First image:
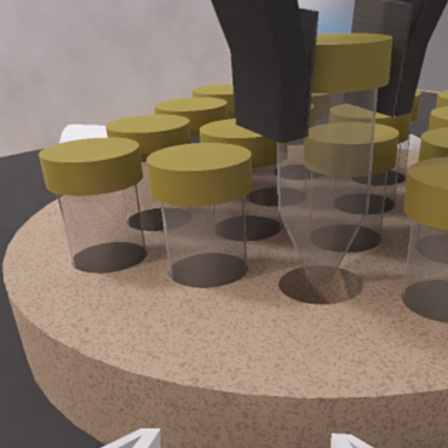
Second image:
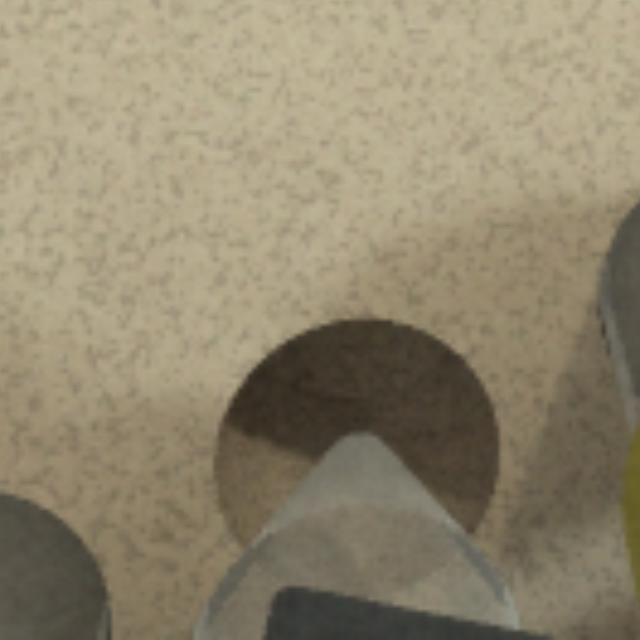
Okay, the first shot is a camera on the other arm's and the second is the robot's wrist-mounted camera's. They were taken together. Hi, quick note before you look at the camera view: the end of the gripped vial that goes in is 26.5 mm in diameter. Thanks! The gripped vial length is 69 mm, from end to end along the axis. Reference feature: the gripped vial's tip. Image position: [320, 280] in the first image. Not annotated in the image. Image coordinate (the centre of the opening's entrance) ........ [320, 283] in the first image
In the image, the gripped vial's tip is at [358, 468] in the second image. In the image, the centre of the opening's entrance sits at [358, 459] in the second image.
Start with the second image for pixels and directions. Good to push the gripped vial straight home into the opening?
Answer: Yes. It's lined up and straight, so push it straight in.
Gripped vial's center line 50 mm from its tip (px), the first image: [326, 116]
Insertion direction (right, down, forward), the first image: [0.03, 0.85, 0.53]
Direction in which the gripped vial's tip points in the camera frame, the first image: [0.03, 0.85, 0.53]
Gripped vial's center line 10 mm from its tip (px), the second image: [358, 544]
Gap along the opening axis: 1.2 mm
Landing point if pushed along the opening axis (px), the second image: [358, 459]
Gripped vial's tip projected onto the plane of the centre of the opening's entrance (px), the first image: [320, 283]
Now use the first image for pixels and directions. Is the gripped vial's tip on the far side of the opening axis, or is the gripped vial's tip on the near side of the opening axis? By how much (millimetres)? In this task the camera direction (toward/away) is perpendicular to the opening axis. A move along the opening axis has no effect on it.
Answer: 0.0 mm
